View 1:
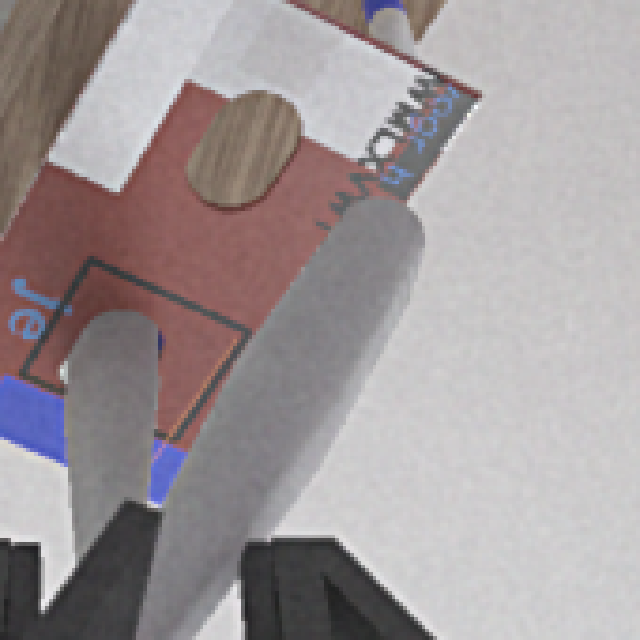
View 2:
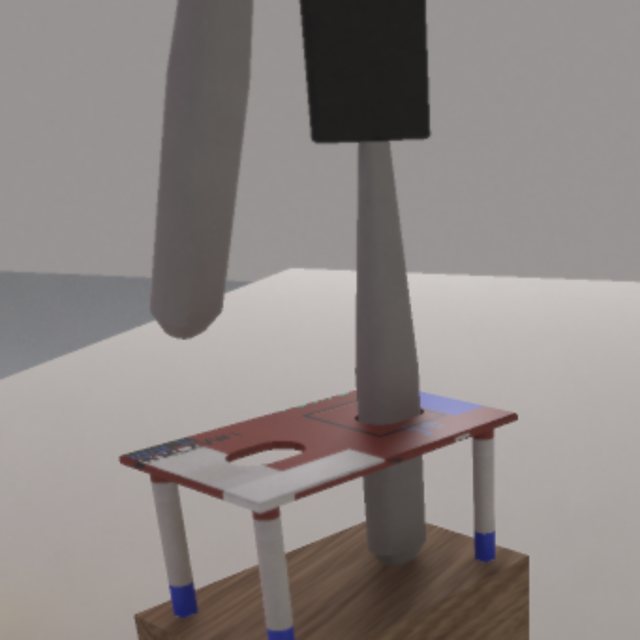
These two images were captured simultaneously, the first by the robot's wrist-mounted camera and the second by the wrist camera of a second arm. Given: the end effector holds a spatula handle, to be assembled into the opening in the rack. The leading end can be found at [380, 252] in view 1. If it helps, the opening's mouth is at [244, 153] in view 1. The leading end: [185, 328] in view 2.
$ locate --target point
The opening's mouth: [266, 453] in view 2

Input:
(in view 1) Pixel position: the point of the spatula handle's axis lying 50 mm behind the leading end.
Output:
[262, 440]
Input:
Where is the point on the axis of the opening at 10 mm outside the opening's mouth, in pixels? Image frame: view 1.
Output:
[249, 192]
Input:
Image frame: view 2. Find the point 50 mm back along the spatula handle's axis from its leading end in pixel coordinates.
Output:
[212, 45]
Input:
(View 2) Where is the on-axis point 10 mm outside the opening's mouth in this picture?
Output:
[260, 403]
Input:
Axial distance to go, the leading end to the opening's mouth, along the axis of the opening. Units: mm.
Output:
23.6 mm
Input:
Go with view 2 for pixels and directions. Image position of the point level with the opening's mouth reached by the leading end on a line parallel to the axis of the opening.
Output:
[202, 448]
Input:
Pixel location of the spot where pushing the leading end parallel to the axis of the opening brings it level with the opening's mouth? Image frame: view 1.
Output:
[356, 154]
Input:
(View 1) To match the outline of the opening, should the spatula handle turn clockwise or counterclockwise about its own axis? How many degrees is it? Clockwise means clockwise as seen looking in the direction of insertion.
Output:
Clockwise, 19°
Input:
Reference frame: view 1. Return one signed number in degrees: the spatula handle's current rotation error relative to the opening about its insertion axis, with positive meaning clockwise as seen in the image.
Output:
-19
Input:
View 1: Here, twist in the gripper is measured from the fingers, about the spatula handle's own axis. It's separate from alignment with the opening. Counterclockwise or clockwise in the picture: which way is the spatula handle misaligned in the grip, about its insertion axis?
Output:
clockwise
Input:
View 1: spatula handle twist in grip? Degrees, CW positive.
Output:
+12°
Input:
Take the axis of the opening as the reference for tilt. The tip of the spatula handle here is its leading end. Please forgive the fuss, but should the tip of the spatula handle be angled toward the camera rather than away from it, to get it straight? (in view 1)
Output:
Yes
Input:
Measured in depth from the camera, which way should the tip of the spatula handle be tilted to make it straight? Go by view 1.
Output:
Toward the camera
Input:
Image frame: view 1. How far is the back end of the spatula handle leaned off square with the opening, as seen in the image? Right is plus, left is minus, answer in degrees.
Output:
-16°
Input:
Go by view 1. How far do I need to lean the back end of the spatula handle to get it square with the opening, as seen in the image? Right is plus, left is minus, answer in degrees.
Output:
16°
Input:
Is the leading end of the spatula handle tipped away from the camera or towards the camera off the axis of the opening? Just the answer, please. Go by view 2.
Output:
Away
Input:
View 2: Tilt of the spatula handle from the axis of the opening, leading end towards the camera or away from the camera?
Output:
Away
